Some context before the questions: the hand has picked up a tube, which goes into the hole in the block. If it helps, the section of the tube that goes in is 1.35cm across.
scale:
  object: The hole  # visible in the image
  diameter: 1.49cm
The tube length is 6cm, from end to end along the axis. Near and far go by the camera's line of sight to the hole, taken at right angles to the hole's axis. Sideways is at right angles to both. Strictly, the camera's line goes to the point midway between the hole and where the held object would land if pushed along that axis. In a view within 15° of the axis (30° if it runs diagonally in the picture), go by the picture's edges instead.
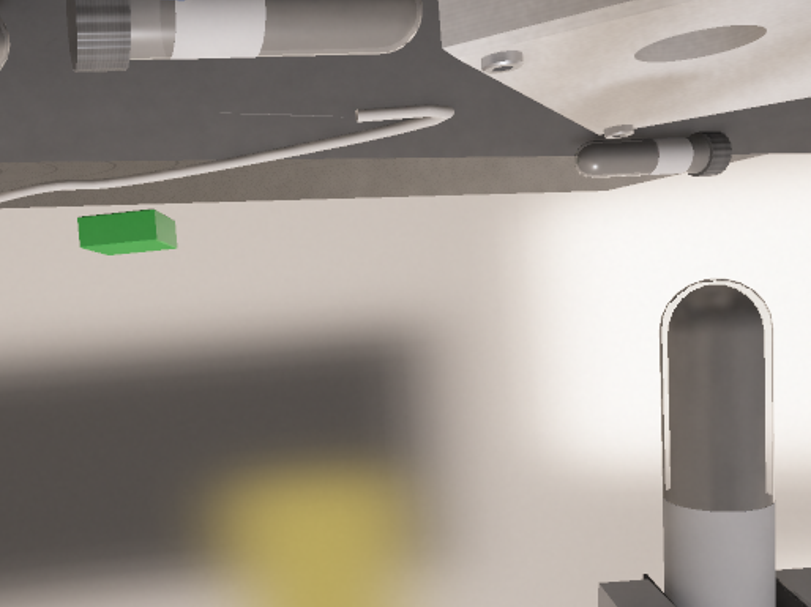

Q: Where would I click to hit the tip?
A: (714, 279)
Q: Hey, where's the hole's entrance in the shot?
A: (698, 44)
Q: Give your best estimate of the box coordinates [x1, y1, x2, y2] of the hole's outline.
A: [634, 24, 766, 62]
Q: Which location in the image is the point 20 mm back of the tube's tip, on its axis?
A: (716, 427)
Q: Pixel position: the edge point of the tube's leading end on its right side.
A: (725, 278)
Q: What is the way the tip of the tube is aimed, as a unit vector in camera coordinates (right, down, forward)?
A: [-0.09, -0.99, -0.14]
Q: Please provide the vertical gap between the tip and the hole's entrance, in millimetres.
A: 29.5 mm
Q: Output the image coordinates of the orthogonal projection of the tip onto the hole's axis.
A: (714, 278)
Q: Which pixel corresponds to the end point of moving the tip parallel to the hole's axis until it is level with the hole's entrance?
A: (698, 53)
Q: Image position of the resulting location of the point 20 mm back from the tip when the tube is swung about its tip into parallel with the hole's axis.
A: (724, 430)
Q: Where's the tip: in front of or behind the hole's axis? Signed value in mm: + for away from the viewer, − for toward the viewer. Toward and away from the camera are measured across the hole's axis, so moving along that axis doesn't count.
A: 5.3
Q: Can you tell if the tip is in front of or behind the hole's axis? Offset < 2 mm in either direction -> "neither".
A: behind
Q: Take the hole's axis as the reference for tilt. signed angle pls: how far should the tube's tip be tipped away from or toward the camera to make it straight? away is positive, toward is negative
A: +5°
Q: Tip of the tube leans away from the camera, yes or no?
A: No
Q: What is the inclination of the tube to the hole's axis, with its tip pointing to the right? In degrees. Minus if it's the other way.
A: 3
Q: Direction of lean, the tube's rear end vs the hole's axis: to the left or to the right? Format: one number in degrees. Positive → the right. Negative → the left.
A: -3
